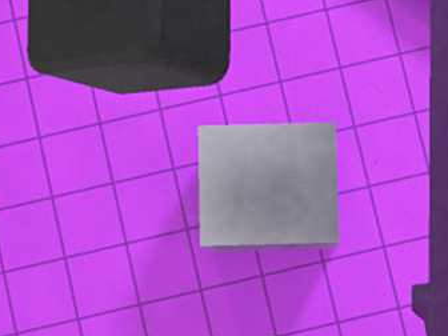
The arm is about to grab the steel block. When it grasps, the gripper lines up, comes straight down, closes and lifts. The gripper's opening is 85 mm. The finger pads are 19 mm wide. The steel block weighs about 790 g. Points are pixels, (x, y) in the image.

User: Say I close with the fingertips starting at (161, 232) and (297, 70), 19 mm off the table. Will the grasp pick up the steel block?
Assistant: No.
